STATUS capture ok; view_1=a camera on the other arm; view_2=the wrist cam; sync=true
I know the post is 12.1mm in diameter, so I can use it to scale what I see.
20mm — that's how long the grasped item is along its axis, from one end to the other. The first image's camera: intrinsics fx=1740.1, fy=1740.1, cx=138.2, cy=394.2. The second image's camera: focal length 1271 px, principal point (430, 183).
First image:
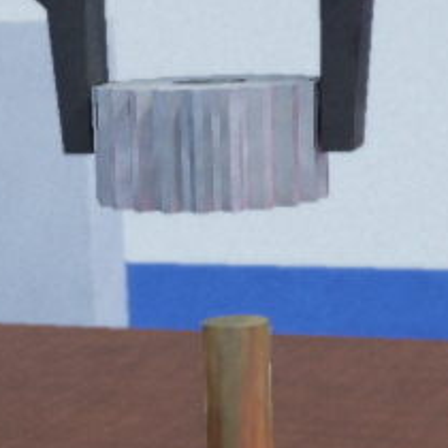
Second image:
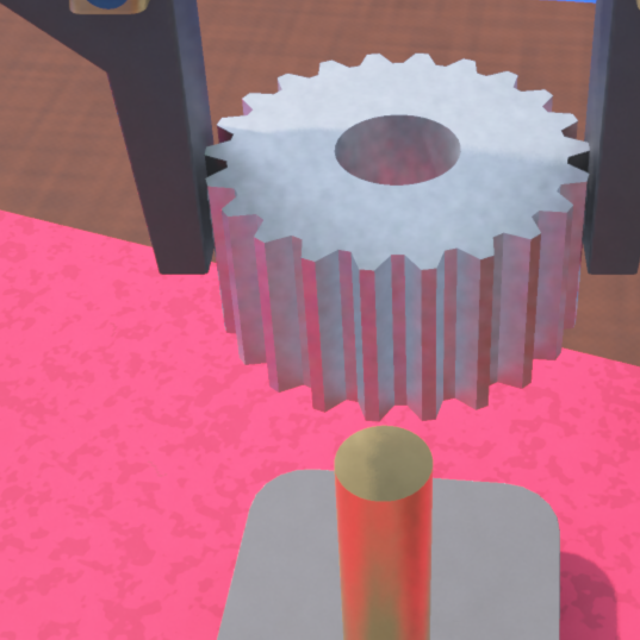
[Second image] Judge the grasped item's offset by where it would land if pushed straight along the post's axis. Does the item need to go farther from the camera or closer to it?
Closer to the camera, by 5 mm.
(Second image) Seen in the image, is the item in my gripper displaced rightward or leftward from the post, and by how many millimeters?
Rightward, 2 mm
